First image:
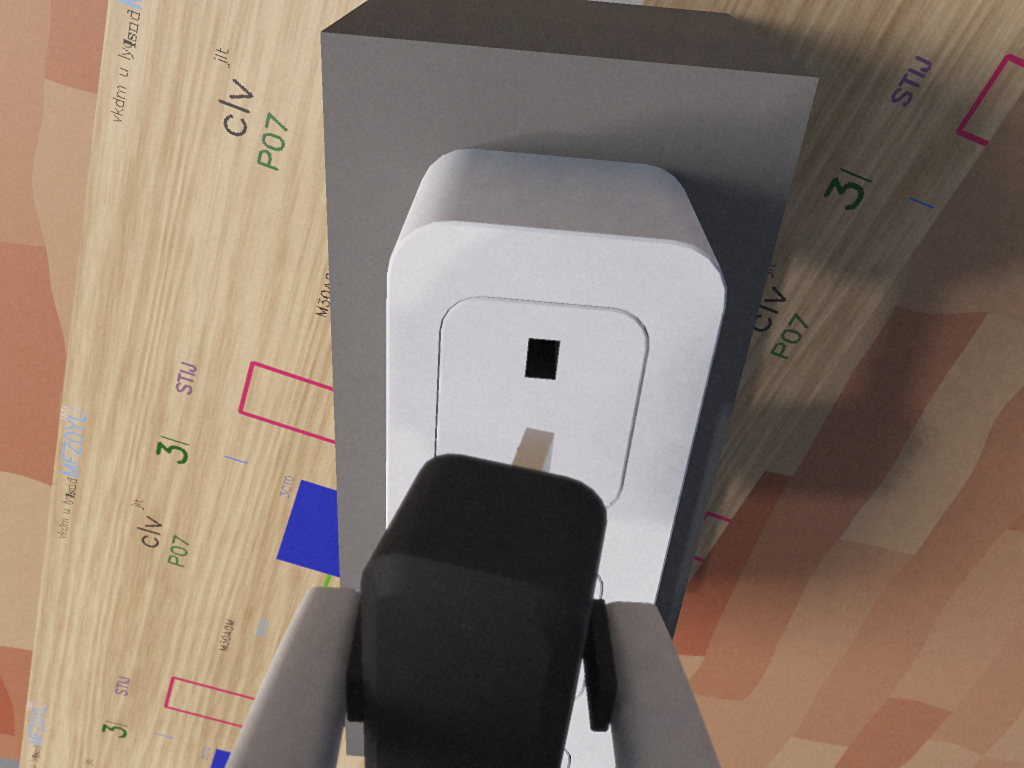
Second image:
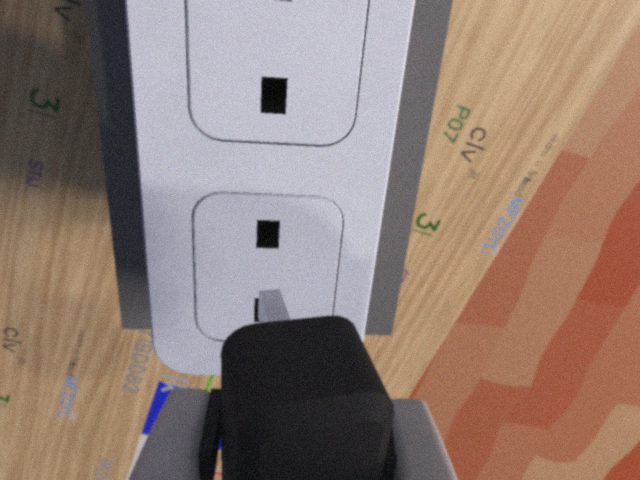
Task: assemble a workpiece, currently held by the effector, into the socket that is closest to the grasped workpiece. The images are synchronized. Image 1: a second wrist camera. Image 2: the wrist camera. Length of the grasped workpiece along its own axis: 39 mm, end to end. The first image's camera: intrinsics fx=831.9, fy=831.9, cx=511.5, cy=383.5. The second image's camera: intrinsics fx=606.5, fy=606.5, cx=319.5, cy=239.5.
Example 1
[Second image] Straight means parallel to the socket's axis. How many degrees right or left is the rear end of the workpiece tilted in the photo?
12° right.
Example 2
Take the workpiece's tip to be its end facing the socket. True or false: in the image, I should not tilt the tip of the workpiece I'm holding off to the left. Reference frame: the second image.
True
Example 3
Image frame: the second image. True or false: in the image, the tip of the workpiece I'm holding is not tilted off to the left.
False
